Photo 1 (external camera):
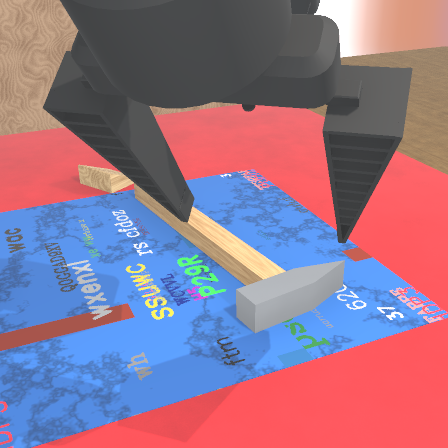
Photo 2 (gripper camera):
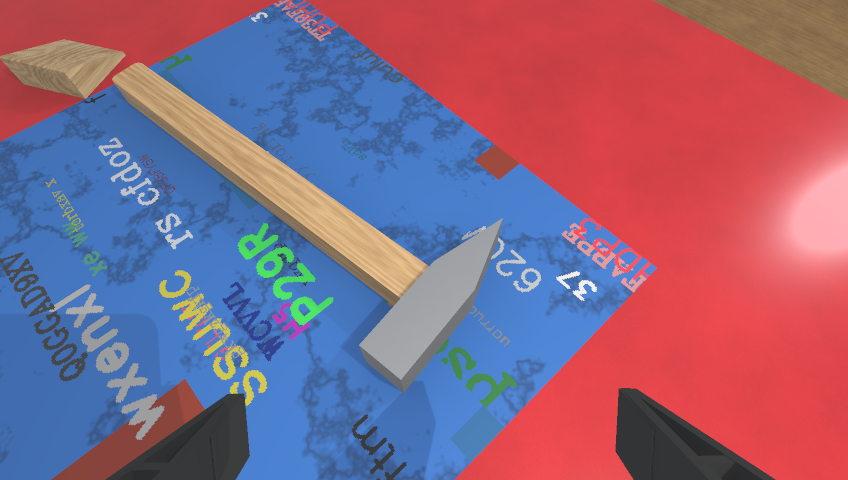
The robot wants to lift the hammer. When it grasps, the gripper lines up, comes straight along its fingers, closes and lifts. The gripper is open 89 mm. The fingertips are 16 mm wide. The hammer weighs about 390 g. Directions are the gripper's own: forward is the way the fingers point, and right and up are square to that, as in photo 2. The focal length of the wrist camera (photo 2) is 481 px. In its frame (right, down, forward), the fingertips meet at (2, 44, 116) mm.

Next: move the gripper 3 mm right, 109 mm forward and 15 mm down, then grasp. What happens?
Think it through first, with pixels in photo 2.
Open fingertips: (342, 328) and (532, 325)
Their height above the table: 13 mm
Way in: clear.
The fingers overlap it by 21 mm from their tips.
Width at the pads: 41 mm
Once gripped, the pads press on it head-on.
Weight: about 390 g
Center of mass: (402, 284)
The pads can hold that.
Answer: It's held firmly, and lifts cleanly.

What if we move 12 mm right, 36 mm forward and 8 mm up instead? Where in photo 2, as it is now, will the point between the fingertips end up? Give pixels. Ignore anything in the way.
(468, 336)

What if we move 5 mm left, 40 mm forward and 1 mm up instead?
(414, 352)
